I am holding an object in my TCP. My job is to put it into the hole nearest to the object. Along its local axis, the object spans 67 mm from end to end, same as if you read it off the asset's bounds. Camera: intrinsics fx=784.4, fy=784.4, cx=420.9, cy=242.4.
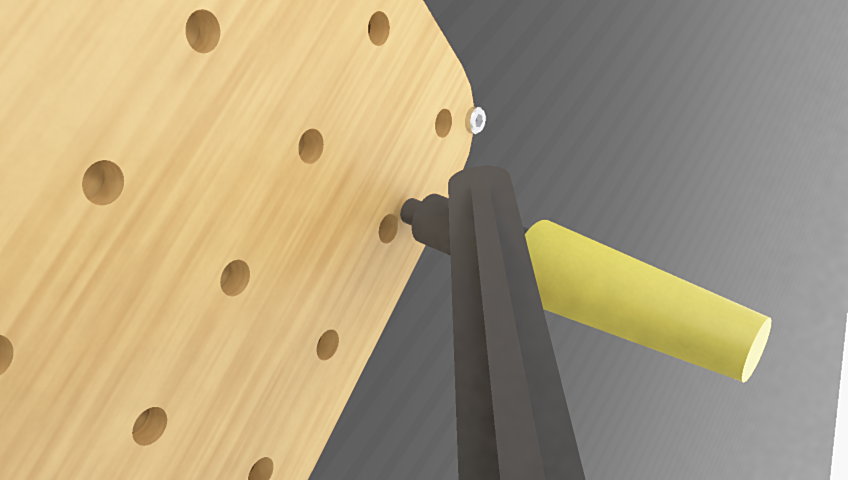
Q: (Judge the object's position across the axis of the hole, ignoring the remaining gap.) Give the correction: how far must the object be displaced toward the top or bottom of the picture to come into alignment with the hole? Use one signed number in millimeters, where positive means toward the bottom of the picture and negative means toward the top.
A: +4 mm
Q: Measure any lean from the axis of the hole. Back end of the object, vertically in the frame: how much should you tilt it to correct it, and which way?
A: 7°, up
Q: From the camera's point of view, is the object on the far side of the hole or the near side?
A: The far side
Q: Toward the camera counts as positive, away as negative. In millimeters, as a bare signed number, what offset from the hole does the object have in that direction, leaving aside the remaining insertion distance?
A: -4
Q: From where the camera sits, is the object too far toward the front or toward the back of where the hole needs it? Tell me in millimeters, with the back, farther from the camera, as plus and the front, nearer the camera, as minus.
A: +4 mm
